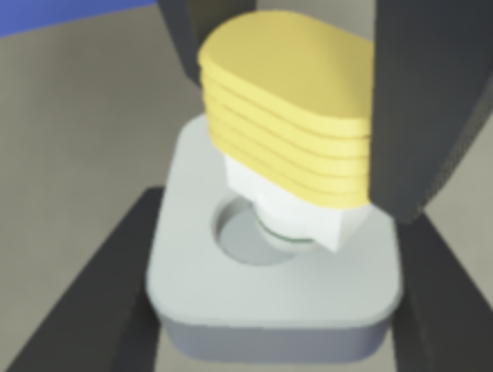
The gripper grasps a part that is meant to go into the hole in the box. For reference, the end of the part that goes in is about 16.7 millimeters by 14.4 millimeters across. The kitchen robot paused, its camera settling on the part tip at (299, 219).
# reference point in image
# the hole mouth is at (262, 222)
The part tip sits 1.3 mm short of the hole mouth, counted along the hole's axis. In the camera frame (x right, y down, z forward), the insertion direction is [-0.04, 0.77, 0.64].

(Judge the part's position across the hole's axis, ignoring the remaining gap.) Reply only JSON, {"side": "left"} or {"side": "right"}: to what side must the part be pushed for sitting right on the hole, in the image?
{"side": "left"}
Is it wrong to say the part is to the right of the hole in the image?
No
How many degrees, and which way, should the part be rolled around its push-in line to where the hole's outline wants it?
37° counterclockwise.
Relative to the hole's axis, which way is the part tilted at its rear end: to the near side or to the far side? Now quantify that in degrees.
0°
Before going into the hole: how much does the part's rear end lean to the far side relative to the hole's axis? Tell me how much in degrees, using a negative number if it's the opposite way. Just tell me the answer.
0
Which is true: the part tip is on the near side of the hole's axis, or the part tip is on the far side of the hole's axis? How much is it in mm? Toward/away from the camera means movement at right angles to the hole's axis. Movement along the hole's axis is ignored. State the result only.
0.4 mm to the near side
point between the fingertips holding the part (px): (300, 133)
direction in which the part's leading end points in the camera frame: [-0.04, 0.77, 0.64]
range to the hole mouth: 8.5 cm
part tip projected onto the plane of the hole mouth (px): (299, 224)
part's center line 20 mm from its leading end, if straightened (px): (302, 129)
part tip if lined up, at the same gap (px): (261, 217)
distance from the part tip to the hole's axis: 6.2 mm
